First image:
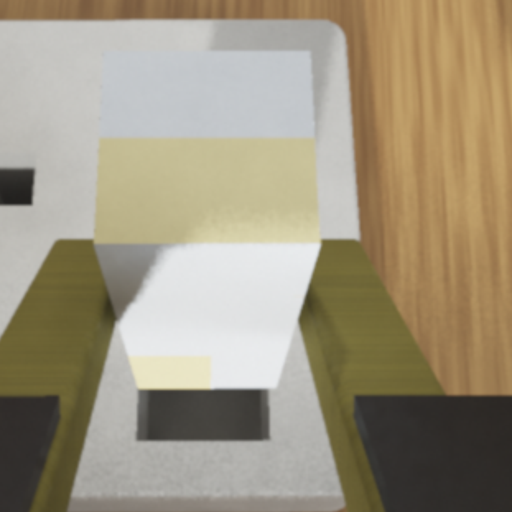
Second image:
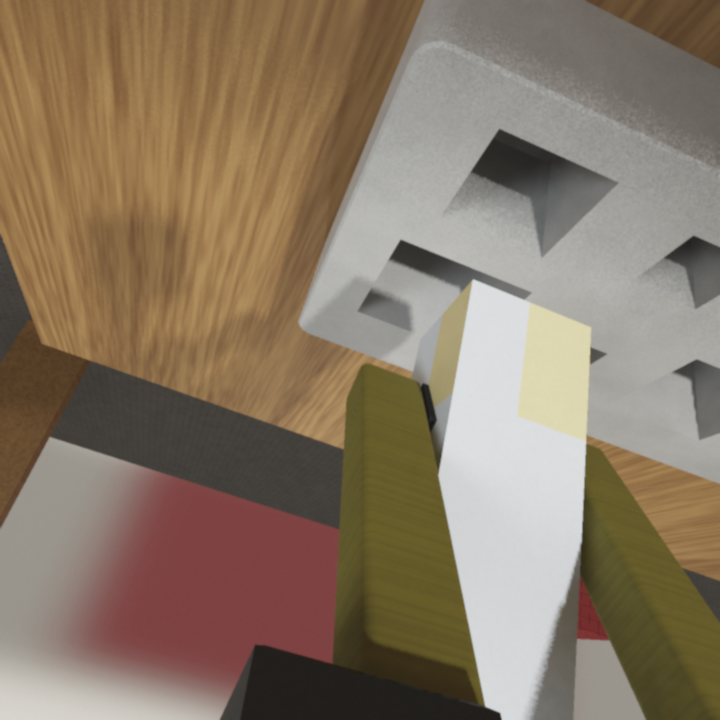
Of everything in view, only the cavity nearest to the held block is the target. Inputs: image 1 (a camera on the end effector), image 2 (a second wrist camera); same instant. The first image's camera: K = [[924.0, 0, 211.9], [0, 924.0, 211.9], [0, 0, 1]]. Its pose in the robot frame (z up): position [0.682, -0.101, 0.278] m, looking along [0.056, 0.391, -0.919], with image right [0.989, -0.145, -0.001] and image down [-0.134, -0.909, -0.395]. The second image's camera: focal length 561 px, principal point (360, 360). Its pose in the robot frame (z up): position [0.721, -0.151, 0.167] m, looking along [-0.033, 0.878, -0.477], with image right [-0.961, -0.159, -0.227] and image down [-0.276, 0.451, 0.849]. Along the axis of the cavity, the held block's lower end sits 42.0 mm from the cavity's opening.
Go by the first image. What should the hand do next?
It's lined up and straight, so guide it straight in.
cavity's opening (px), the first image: (203, 374)
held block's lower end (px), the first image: (207, 321)
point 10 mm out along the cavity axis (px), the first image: (202, 364)
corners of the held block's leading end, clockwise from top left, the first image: (142, 259), (271, 259), (275, 388), (138, 388)
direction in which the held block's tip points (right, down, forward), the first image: [-0.01, 0.39, 0.92]
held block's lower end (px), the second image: (499, 333)
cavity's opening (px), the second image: (522, 200)
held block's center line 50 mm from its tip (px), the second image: (467, 557)
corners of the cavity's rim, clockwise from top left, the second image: (499, 128), (618, 182), (541, 258), (440, 216)
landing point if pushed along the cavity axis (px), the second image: (516, 201)
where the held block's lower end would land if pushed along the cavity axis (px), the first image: (208, 370)

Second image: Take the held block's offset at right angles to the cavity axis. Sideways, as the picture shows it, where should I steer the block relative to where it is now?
Further right

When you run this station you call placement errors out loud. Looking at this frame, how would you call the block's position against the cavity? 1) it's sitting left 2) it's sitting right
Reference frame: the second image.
1
